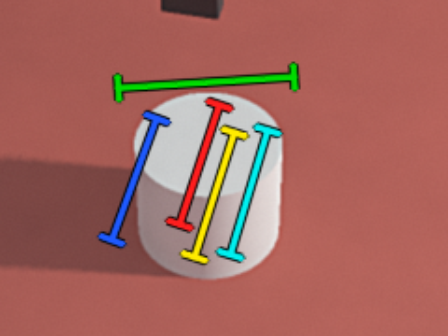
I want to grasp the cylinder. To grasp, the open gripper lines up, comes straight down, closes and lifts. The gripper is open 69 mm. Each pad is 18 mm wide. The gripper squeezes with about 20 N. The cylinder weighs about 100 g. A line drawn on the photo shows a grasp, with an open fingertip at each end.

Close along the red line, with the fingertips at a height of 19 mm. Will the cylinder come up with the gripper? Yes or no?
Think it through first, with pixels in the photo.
Open fingertips: (179, 224) and (219, 105)
Way in: a finger hits the cylinder at (201, 180).
Answer: No
